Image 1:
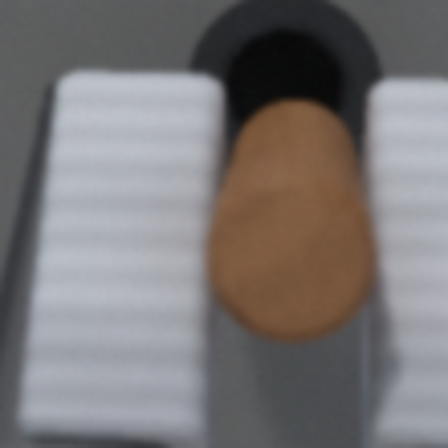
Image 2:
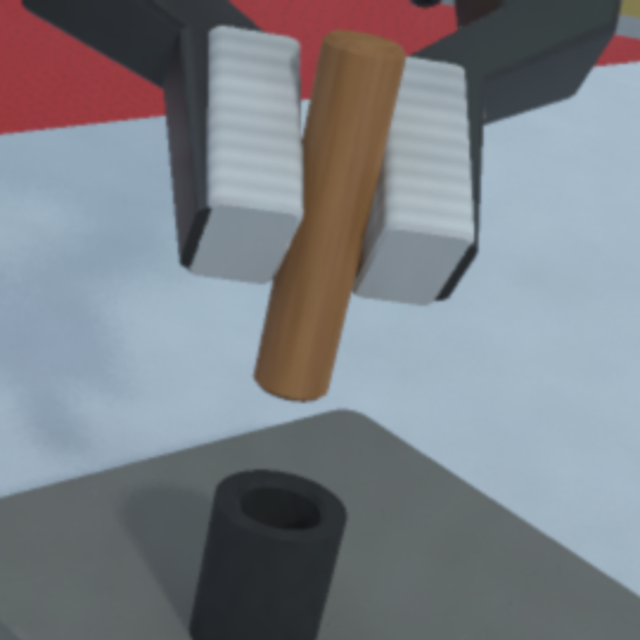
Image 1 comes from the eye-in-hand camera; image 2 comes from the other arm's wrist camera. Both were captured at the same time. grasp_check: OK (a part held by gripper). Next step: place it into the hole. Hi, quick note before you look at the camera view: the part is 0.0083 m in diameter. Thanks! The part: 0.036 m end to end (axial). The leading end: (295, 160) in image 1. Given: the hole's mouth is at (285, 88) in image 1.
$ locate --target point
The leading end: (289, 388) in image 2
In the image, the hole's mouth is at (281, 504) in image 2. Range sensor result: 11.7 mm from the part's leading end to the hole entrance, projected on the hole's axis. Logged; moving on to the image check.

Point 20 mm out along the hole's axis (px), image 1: (289, 93)
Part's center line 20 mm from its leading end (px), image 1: (293, 206)
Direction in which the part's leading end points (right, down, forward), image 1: [0.04, -0.01, 1.00]
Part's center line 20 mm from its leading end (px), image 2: (329, 205)
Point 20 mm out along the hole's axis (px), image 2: (318, 337)
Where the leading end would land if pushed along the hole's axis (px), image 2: (269, 481)
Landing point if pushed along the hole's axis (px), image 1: (291, 152)
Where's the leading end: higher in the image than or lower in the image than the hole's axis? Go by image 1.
Lower
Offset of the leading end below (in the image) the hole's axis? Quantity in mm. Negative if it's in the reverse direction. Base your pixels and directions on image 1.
+4.8
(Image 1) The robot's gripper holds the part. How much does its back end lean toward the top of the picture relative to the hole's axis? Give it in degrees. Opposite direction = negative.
-4
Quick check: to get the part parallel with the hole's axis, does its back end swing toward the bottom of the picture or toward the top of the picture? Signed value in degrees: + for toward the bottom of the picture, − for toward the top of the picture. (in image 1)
-4
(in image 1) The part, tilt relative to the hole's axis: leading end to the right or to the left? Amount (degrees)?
1° right
